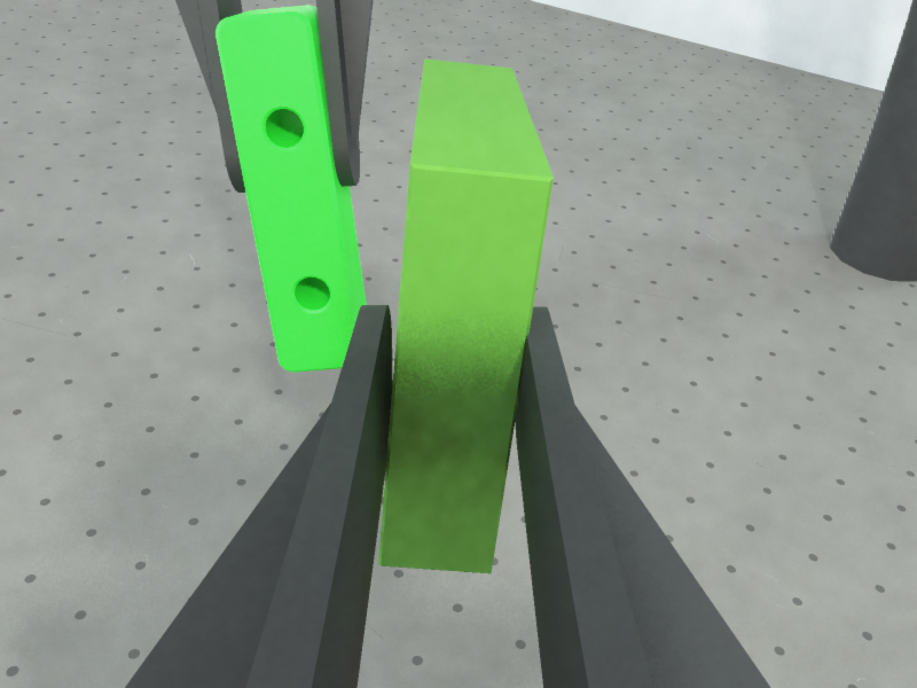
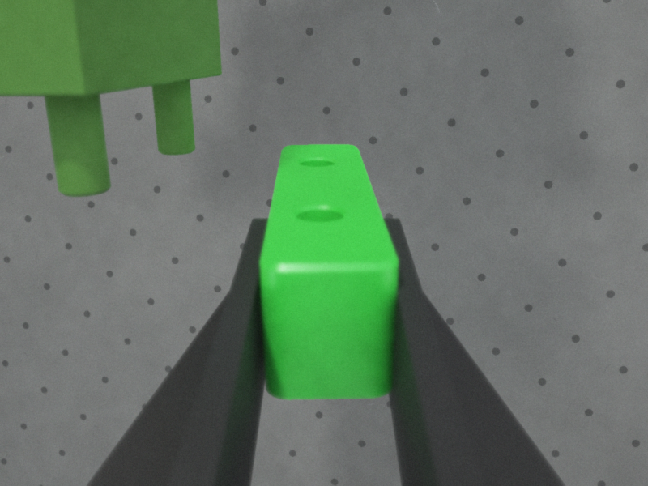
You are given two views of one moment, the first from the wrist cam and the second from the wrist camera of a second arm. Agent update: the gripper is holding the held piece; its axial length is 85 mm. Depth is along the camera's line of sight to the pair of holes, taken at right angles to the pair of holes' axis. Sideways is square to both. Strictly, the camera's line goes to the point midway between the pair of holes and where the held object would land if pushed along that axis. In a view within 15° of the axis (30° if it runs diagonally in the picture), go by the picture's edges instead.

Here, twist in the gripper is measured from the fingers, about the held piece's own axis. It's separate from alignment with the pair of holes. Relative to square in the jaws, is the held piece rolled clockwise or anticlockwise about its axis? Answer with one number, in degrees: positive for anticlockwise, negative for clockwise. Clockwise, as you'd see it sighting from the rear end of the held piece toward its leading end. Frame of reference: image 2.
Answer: -5.2

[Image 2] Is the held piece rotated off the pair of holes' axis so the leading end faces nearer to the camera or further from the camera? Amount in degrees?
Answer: 3.0° nearer

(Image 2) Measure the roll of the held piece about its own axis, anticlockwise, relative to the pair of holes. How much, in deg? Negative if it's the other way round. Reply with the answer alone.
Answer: -10.9

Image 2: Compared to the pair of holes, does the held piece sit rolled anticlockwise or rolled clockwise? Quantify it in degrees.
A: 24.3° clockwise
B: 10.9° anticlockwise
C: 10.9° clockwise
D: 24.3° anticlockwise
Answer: C

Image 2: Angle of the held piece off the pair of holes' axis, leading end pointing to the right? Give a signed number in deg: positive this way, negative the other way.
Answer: +0.1
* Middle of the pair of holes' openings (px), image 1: [298, 215]
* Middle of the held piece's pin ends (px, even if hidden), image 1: [452, 189]
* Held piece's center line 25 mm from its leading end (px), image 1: [452, 230]
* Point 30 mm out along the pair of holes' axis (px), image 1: [271, 259]
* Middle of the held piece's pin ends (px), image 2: [138, 169]
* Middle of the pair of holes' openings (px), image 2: [318, 183]
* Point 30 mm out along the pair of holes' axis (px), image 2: [317, 24]
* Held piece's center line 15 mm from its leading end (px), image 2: [129, 87]
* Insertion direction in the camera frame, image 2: [0.00, 0.93, 0.35]
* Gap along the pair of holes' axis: 4.3 mm
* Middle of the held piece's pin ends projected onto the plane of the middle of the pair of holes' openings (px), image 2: [140, 190]
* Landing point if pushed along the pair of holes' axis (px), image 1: [452, 185]

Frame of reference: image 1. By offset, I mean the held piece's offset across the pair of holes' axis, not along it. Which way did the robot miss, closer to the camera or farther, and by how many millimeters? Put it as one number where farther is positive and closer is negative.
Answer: -18.1 mm

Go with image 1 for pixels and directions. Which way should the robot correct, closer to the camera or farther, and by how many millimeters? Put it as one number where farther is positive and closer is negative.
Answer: +18.1 mm
